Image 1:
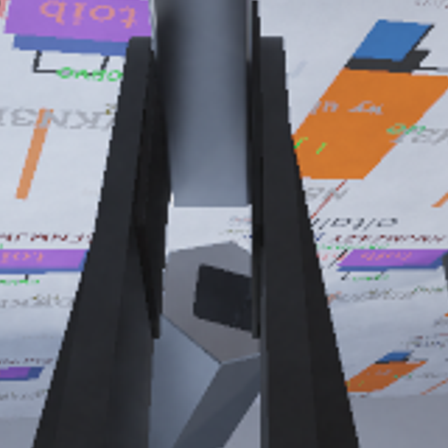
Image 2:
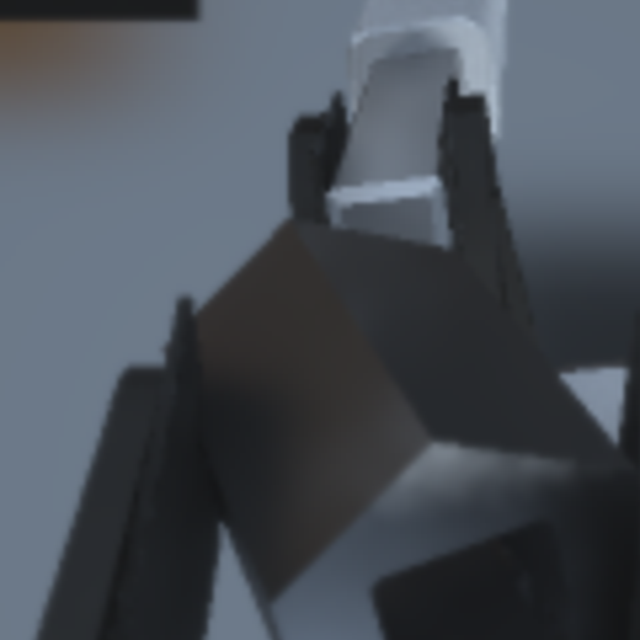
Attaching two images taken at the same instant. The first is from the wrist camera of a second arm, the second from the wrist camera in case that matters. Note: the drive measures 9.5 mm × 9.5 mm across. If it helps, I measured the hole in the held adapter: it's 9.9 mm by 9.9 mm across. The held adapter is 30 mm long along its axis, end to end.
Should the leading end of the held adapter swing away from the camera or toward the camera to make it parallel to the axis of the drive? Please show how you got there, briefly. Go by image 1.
Leading end at [227, 297]
30 mm back along its center line: [170, 402]
If it were straight, that would be at [230, 385]
The difference has a component of 19.6 px toward the camera
At about 5.72 px/mm, that's 19.6 / 5.72 = 3.4 mm
Its rear end leans asin(3.4 / 30) = 7° that way, so its leading end points away from the camera
=> toward
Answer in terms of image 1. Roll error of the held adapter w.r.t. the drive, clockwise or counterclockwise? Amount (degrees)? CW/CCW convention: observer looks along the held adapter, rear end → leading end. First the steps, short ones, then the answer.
Across its leading end, its midline runs from [163, 280] to [290, 314]
Matched to the drive, that would run from [162, 285] to [290, 309]
So it's rolled about 5° counterclockwise
=> counterclockwise, 5°
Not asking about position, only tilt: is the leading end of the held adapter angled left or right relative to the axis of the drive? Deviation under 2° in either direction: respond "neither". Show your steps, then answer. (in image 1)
Leading end at [227, 297]
30 mm back along its center line: [170, 402]
If it were straight, that would be at [230, 385]
The difference has a component of 60.0 px left
At about 5.97 px/mm, that's 60.0 / 5.97 = 10.1 mm
Its rear end leans asin(10.1 / 30) = 20° that way, so its leading end points right
=> right
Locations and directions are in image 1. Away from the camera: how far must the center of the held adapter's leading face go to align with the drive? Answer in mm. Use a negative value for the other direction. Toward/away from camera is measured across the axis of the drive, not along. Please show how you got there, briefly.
Image 1: leading end at [227, 297], drive at [210, 179]
Image 2: leading end at [330, 372], drive at [390, 243]
Let g be the gap along the axis, d the offset away from image 1's camera, and s the offset to the right in image 1
s ≈ 1.7 mm
In image 1 it looks 17.2 mm out along the axis: 0.59 g - 0.81 d + 0.01 s = 17.2
In image 2 it looks 8.9 mm out along the axis: 0.31 g - 0.91 d + 0.28 s = 8.9
Solving: g = 30.8 mm, d = 1.2 mm
=> -1.2
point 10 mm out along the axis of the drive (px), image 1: [212, 225]
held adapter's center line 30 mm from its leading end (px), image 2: [478, 624]
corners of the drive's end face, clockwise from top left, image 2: [335, 202], [432, 190], [445, 284], [350, 295]
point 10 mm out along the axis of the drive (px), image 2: [382, 284]
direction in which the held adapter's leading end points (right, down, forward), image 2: [-0.29, -0.49, 0.82]
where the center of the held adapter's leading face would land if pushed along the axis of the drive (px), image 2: [368, 226]
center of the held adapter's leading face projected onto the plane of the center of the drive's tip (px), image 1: [224, 169]
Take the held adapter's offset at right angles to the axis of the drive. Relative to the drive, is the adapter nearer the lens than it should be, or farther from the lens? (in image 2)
Nearer
